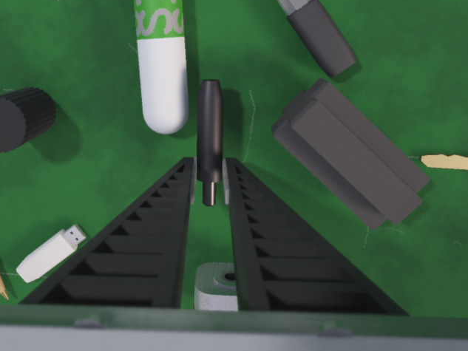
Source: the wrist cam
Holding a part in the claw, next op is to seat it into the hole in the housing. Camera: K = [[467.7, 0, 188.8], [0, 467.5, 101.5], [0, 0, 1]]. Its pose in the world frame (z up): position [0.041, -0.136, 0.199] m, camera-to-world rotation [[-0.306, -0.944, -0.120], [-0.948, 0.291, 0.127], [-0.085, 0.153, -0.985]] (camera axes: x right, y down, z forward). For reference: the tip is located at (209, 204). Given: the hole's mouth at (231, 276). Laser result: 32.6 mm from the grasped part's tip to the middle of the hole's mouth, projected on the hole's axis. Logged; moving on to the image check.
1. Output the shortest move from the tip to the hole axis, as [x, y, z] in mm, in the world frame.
[-3.1, -9.3, -3.3]

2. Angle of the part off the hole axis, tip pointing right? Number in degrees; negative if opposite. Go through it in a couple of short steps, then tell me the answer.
Tip at (209, 204)
50 mm back along its center line: (210, 82)
If it were straight, that would be at (210, 82)
The difference has a component of 0.2 px left
At about 2.57 px/mm, that's 0.2 / 2.57 = 0.1 mm
Its back end leans asin(0.1 / 50) = 0° that way
Answer: 0

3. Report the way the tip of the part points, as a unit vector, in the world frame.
[-0.95, 0.31, 0.00]

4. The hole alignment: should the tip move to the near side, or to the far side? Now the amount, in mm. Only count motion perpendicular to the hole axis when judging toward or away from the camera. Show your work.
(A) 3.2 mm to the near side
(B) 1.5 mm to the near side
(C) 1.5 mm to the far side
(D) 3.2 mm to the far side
Tip at (209, 204), hole at (231, 276)
Gap along the axis ≈ 32.6 mm
Pushed straight in, it lands at (208, 279)
Its miss has a component of 4.0 px to the near side
Scale that way ≈ 1.25 px/mm
Offset = 4.0 / 1.25 = 3.2 mm
Answer: D

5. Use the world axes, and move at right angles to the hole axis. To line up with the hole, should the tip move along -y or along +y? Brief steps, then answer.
Move right ≈ 9.8 mm, along [-0.31, -0.95, -0.01]
Move to the far side ≈ 3.2 mm, along [0.00, 0.01, -1.00]
y: 9.8 × -0.95 + 3.2 × 0.01 = -9.3 mm
Answer: -y

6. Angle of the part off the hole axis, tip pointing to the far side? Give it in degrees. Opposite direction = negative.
0

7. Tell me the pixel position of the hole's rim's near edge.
(231, 280)

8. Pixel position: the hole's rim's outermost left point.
(224, 276)

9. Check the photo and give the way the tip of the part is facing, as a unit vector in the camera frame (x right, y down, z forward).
[-0.01, 0.99, 0.15]

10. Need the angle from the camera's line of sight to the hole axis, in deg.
61

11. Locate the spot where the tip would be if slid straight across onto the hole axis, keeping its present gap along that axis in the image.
(233, 202)

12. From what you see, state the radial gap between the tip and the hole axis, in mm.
10.3
